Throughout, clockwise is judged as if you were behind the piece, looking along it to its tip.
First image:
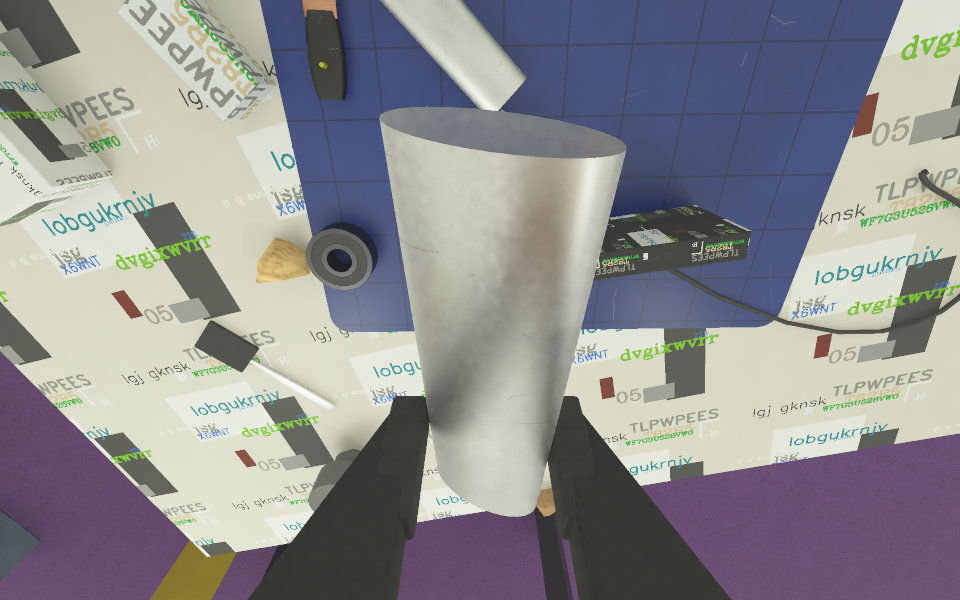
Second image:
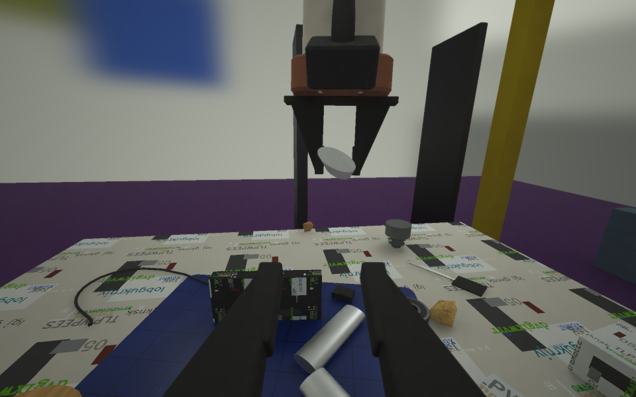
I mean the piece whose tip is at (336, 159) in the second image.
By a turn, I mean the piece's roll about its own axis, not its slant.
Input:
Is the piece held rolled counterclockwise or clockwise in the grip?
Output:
counterclockwise

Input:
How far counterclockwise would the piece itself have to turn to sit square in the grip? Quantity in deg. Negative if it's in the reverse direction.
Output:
-26
